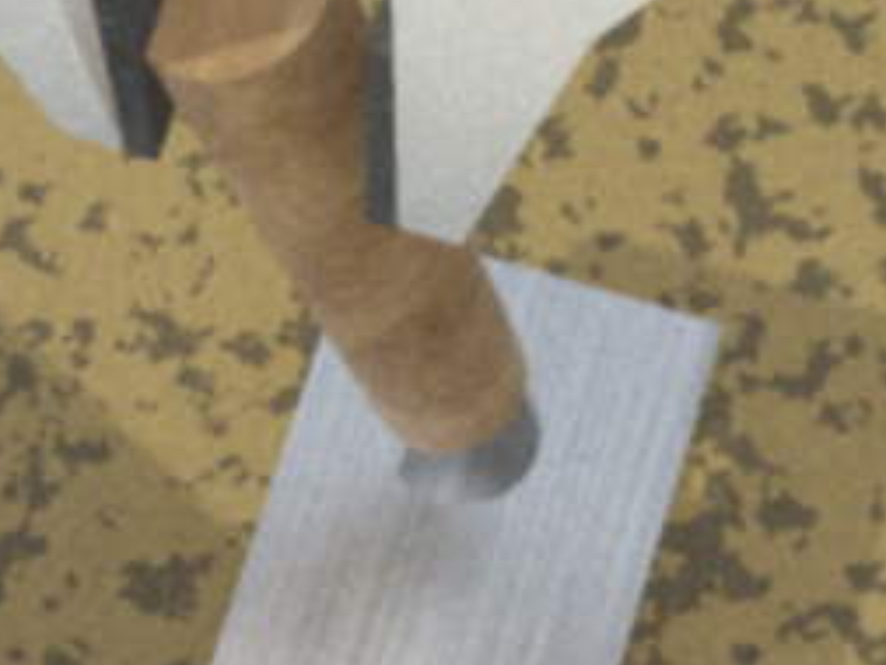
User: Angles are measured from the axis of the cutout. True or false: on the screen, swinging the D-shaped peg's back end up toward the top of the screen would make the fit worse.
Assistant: True
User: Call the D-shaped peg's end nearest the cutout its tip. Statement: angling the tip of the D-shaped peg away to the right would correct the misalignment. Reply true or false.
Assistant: false
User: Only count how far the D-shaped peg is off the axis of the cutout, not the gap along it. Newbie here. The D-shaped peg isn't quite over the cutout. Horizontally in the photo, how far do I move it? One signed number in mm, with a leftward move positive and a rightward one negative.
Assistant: -2.4 mm
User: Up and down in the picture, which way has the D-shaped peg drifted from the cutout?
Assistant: Down
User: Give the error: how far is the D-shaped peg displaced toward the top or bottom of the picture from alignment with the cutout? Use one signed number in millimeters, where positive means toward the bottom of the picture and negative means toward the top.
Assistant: +3.3 mm
